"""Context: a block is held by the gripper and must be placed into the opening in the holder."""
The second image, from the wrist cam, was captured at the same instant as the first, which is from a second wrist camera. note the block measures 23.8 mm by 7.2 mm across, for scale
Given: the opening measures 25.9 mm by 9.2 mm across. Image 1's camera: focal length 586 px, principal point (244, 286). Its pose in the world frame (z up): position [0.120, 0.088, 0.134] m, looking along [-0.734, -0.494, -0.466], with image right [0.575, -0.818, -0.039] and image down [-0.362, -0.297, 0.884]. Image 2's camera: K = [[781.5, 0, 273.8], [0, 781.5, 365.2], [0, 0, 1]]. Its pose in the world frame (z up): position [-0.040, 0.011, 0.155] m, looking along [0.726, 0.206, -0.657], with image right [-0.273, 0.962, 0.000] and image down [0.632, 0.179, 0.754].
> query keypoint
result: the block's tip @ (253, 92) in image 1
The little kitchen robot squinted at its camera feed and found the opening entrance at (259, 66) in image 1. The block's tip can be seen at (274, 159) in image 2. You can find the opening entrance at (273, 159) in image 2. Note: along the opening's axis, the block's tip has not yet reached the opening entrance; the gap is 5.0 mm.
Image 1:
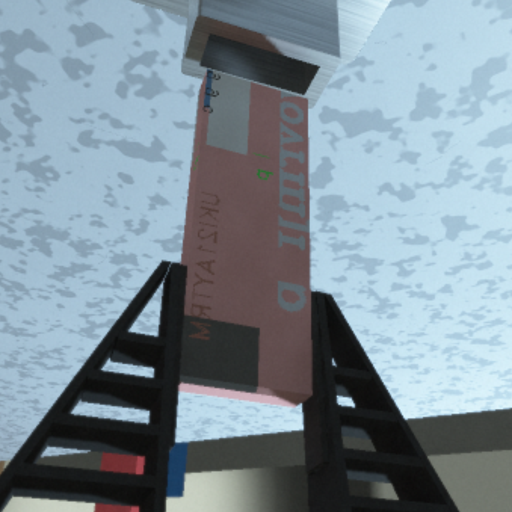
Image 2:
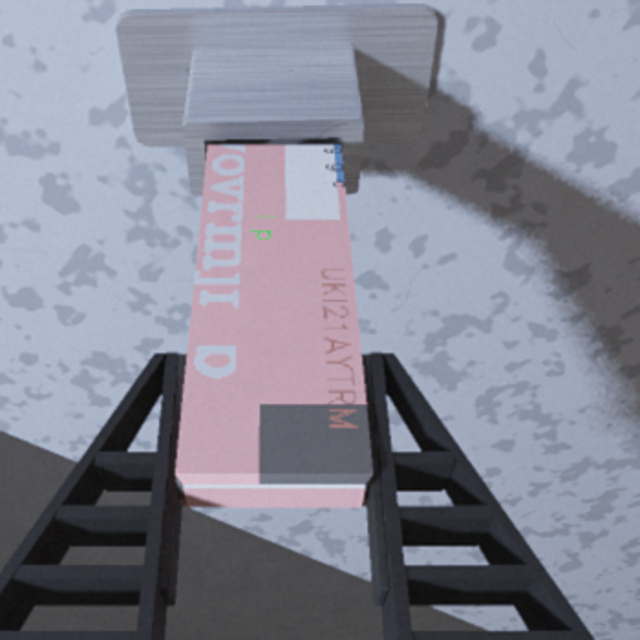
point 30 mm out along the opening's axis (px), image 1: (255, 170)
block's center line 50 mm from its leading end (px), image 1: (244, 286)
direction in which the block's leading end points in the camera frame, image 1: [0.04, -0.88, 0.47]
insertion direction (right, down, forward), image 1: [0.04, -0.88, 0.47]
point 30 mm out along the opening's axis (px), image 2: (273, 265)
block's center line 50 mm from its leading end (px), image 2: (274, 366)
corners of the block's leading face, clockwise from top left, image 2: (213, 147), (335, 147), (333, 172), (215, 172)
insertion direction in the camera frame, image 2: [0.00, -0.75, 0.66]
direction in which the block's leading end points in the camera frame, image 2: [0.00, -0.75, 0.66]
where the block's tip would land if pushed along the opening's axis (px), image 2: (274, 144)
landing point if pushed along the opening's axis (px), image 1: (254, 76)

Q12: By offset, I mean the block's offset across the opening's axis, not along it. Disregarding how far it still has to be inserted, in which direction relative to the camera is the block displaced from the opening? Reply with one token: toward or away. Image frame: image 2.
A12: toward

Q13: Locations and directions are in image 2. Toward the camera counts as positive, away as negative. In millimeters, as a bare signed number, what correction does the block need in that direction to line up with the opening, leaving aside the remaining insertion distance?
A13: -3.4

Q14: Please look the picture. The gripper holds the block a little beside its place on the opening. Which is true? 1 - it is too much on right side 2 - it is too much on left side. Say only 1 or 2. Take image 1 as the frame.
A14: 2

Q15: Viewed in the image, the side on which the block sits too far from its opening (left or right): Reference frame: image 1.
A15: Left
